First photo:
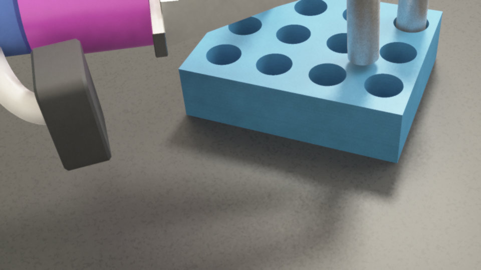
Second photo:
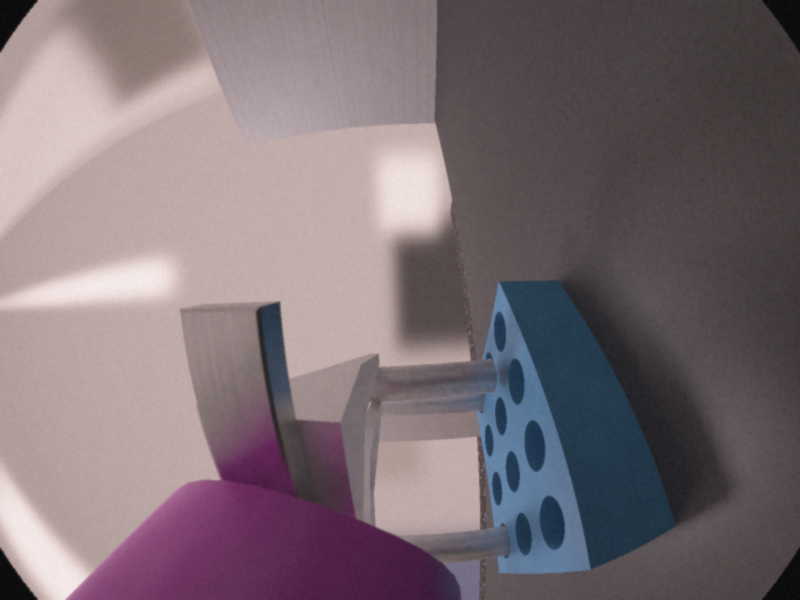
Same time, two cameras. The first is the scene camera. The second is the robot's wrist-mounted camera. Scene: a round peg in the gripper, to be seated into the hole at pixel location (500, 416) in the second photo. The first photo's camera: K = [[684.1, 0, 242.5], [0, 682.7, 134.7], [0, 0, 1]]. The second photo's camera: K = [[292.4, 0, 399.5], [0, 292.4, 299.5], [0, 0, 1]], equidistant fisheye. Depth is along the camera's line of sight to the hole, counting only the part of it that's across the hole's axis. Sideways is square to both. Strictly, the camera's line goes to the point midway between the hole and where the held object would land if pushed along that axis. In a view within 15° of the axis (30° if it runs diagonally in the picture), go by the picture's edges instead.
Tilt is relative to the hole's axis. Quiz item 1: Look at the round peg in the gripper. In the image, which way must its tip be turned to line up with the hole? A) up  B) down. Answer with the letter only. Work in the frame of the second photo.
B
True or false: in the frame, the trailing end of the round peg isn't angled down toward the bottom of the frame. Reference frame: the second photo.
False
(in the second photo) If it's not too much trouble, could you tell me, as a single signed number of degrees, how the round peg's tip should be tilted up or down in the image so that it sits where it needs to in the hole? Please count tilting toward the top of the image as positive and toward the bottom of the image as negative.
-2°
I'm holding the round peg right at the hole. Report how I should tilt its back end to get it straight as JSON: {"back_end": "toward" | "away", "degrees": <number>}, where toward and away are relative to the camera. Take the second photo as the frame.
{"back_end": "away", "degrees": 2}
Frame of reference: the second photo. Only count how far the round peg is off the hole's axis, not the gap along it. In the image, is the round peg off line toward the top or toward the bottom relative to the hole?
Toward the top
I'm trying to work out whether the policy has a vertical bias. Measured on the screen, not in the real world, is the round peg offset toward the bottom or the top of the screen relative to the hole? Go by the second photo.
Top
